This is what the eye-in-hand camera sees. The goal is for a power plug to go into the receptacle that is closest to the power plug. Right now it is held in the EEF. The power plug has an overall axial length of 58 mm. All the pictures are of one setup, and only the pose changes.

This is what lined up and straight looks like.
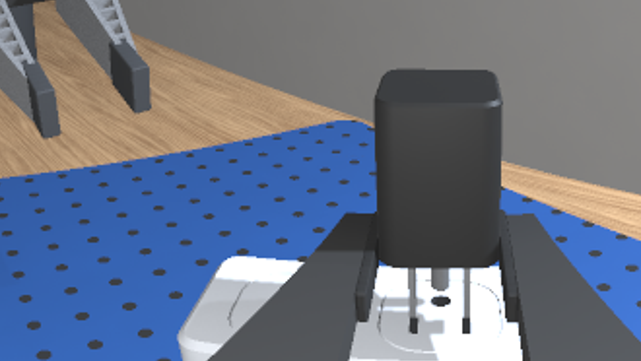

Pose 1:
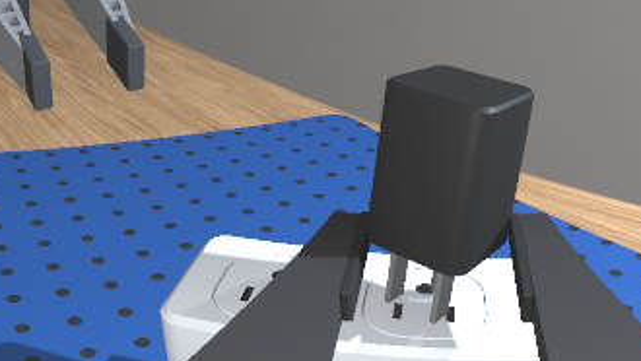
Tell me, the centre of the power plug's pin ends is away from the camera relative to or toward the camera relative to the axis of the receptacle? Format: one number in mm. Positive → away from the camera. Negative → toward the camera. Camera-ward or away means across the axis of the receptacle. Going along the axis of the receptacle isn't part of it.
-2

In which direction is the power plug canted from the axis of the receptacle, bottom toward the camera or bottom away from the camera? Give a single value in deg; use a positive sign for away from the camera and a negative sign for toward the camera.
-1
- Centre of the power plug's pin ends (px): [426, 300]
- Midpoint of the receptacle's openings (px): [424, 301]
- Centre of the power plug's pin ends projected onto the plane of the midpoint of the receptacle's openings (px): [426, 305]

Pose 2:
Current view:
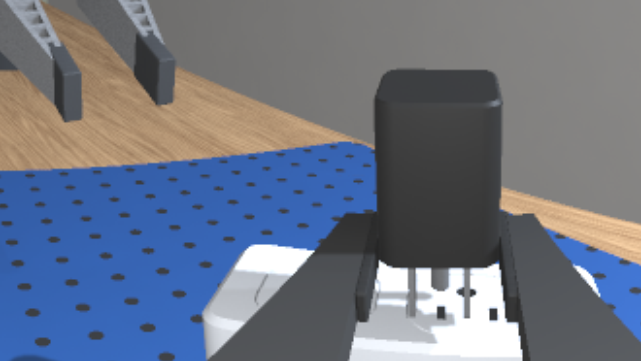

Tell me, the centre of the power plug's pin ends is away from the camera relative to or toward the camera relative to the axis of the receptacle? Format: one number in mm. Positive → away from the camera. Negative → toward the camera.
-3

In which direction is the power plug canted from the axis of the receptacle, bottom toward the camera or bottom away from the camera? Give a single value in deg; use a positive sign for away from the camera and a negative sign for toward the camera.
4
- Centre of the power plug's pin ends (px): [440, 299]
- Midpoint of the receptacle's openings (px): [467, 303]
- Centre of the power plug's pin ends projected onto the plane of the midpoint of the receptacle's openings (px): [439, 307]
